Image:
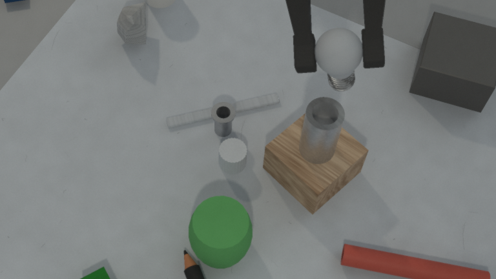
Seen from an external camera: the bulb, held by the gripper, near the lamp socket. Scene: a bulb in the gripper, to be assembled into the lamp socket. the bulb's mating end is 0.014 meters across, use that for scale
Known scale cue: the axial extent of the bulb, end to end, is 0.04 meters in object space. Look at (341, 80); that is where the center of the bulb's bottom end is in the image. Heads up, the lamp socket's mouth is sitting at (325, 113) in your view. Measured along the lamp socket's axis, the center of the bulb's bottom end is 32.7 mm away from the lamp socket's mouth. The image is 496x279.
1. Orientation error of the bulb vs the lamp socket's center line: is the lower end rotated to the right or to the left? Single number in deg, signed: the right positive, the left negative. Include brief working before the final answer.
Lower end at (341, 80)
30 mm back along its center line: (338, 50)
If it were straight, that would be at (350, 45)
The difference has a component of 10.6 px to the left
At about 2.1 px/mm, that's 10.6 / 2.1 = 5.0 mm
Its tail end leans asin(5.0 / 30) = 10° that way, so its lower end points to the right
Answer: +10
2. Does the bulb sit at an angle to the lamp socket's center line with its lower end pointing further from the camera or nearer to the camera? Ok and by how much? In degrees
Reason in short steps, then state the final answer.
Lower end at (341, 80)
30 mm back along its center line: (338, 50)
If it were straight, that would be at (350, 45)
The difference has a component of 6.6 px nearer to the camera
At about 1.66 px/mm, that's 6.6 / 1.66 = 4.0 mm
Its tail end leans asin(4.0 / 30) = 8° that way, so its lower end points further from the camera
Answer: Further, 8 degrees
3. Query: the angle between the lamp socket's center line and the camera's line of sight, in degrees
32 degrees
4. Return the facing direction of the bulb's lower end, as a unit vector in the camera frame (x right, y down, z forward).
[0.22, 0.43, 0.88]
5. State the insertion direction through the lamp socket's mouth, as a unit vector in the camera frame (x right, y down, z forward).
[0.02, 0.51, 0.86]
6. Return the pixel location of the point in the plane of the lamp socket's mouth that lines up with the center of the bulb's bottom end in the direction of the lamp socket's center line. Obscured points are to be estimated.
(333, 113)
